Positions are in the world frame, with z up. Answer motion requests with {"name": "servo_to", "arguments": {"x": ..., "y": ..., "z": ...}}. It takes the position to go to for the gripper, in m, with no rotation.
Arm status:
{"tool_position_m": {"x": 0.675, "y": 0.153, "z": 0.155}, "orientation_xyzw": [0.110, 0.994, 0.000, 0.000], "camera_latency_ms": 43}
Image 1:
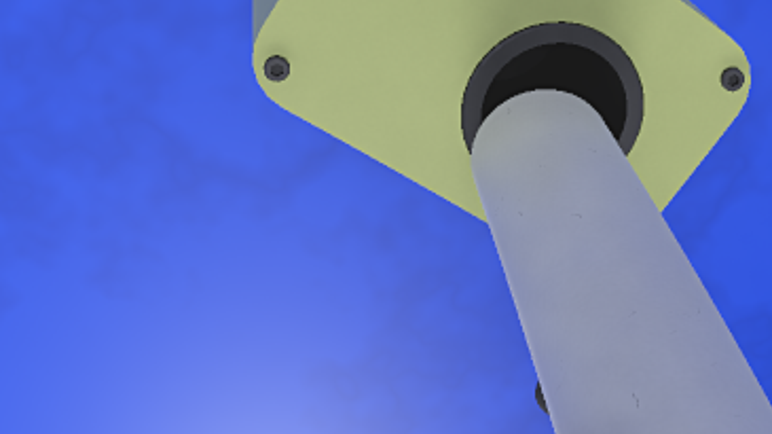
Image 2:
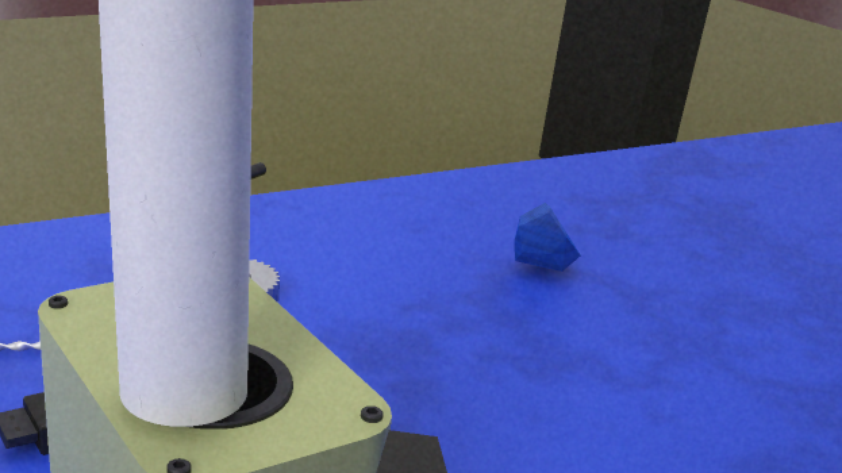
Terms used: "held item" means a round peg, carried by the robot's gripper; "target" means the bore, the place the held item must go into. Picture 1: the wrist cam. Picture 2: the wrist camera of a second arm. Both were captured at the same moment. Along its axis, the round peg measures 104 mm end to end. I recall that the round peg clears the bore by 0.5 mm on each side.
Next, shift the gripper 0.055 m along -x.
{"name": "servo_to", "arguments": {"x": 0.620, "y": 0.153, "z": 0.155}}

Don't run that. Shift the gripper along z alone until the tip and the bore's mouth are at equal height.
{"name": "servo_to", "arguments": {"x": 0.675, "y": 0.153, "z": 0.155}}
